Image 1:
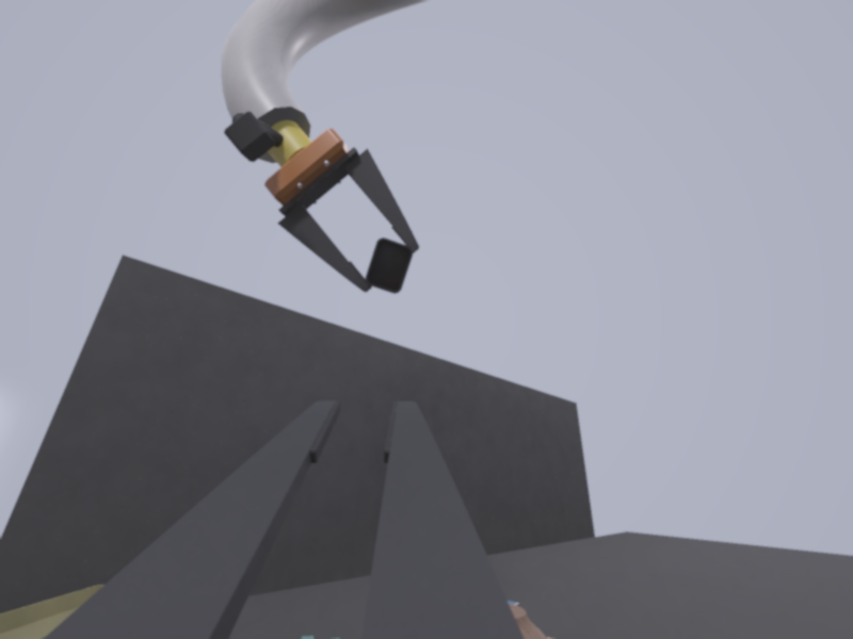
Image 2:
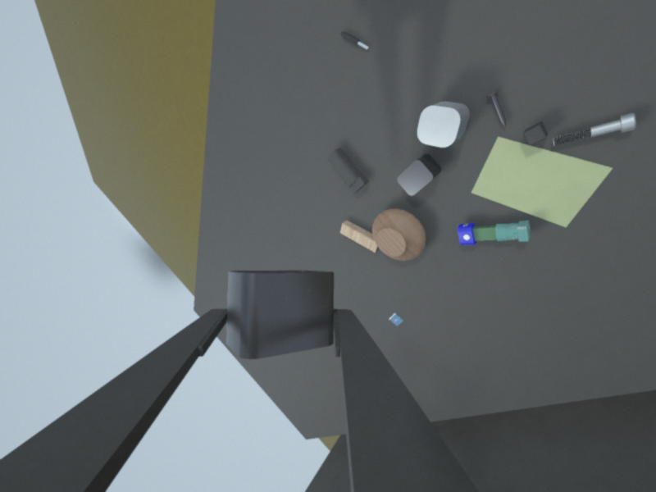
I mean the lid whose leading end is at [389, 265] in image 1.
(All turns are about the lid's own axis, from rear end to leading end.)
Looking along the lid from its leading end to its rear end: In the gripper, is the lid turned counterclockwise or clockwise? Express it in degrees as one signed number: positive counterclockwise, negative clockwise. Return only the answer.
+32
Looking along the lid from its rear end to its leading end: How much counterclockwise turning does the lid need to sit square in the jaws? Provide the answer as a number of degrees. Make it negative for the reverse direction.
+32
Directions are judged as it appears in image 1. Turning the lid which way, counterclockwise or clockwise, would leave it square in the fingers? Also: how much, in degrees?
clockwise, 32 degrees
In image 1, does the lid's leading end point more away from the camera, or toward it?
toward
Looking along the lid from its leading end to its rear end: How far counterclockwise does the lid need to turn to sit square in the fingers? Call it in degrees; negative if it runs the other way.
-32
